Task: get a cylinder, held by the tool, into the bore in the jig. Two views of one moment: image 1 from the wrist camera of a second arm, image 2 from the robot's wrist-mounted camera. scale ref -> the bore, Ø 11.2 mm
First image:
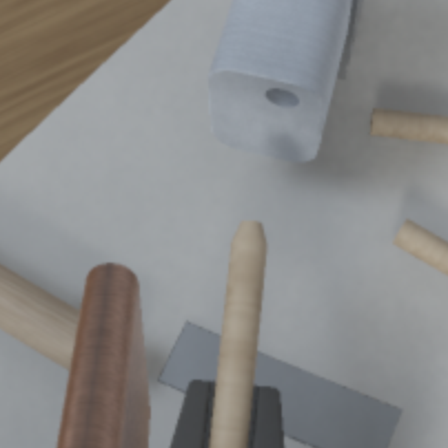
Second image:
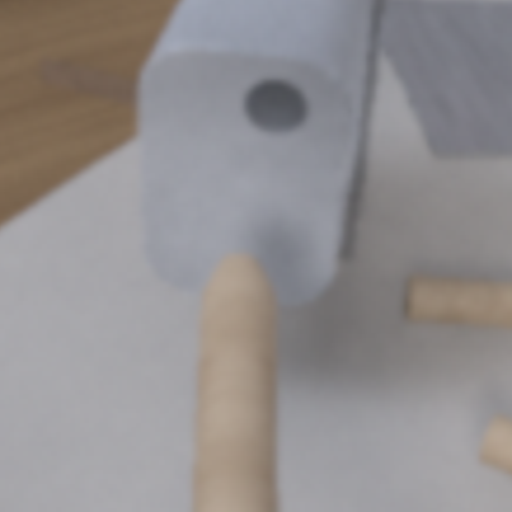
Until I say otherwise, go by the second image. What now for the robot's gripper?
Swing the cylinder's tail end 10 deg to the left and 5 deg toward the viewer, pivoting on its tip. Move the cylinder 1.7 mm to the left and 5.1 mm toward the viewer. Then guide it straight in.
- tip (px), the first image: [251, 223]
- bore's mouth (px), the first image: [282, 98]
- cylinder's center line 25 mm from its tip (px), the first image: [243, 304]
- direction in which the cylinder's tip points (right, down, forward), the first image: [0.10, -0.92, 0.37]
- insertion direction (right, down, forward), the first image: [0.25, -0.85, 0.47]
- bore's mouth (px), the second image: [275, 107]
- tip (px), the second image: [239, 268]
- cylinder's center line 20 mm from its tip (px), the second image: [237, 368]
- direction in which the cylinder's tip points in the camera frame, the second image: [-0.01, -0.85, 0.53]
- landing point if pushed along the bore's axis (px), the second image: [278, 133]
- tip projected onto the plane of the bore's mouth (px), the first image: [283, 106]
